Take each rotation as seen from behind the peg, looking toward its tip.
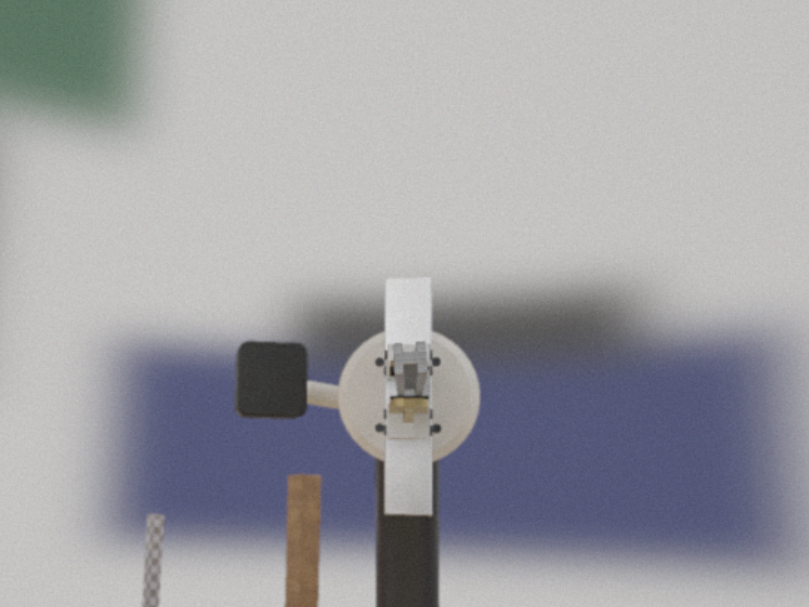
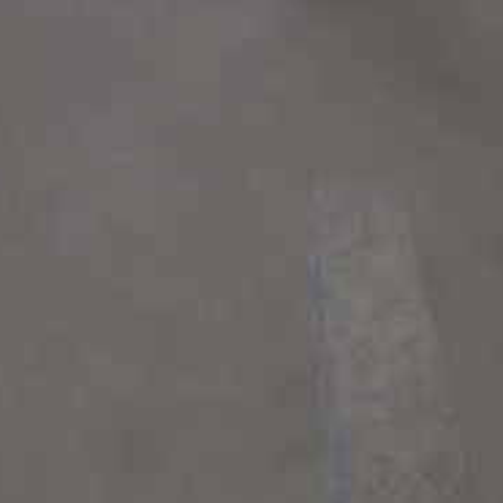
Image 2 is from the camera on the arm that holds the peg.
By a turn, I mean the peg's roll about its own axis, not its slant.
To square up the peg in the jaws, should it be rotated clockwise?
No

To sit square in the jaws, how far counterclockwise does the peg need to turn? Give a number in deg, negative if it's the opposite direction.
4
